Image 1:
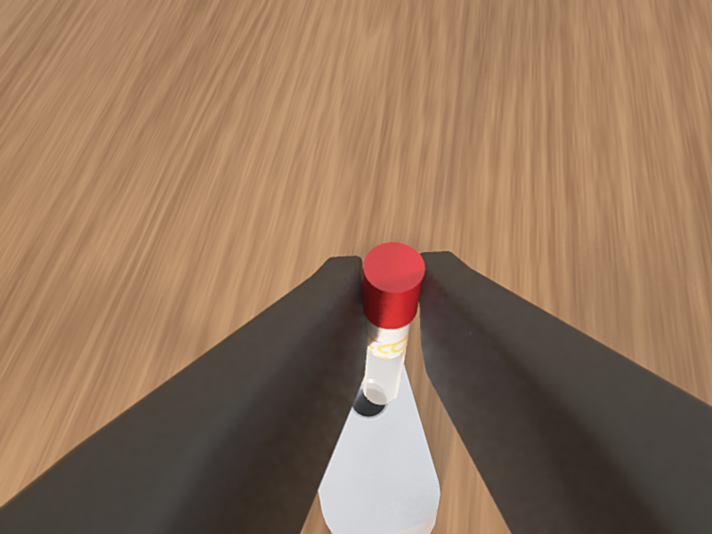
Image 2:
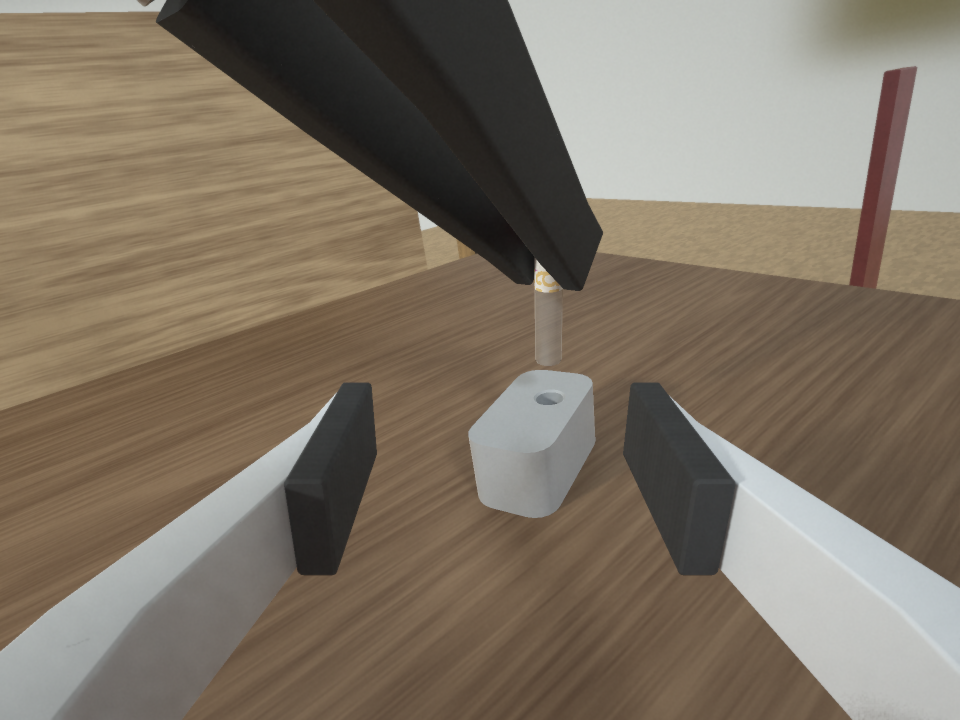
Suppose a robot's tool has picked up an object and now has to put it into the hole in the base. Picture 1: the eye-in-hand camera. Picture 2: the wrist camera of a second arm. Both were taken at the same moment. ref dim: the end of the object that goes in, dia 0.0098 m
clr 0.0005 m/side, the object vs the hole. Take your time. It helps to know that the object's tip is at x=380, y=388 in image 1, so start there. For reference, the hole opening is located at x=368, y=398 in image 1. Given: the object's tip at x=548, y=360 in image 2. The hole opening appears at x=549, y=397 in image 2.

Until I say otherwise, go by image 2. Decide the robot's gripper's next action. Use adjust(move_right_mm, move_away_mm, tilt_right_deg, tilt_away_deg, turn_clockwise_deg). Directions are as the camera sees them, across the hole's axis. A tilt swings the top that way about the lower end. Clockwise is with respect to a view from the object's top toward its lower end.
adjust(-0.7, 6.4, -5, 2, 0)
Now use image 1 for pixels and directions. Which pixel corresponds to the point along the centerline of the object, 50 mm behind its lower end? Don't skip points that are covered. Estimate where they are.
x=391, y=289
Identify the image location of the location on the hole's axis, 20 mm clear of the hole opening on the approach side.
x=364, y=371
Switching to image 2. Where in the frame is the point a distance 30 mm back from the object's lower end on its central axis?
x=548, y=283
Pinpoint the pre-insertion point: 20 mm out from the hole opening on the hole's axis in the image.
x=545, y=351
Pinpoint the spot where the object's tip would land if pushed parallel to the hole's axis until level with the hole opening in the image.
x=551, y=405
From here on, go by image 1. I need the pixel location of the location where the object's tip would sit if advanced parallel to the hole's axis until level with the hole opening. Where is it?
x=383, y=413
